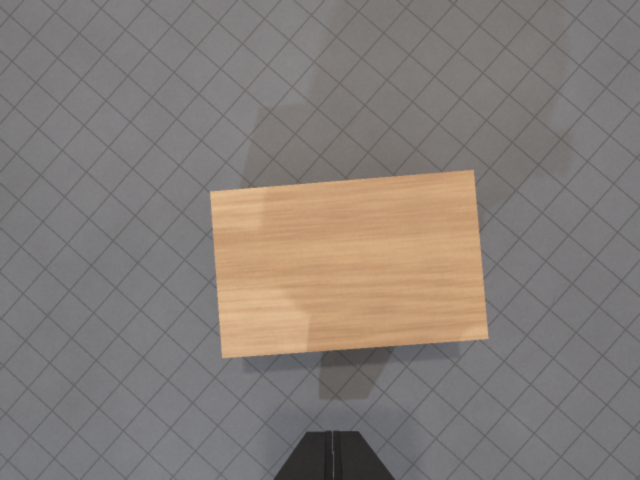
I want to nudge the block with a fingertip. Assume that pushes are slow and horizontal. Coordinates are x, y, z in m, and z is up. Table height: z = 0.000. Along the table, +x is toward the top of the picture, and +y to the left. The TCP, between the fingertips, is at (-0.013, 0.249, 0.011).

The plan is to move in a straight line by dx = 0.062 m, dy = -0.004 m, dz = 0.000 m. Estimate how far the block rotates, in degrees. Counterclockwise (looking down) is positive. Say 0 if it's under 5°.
0
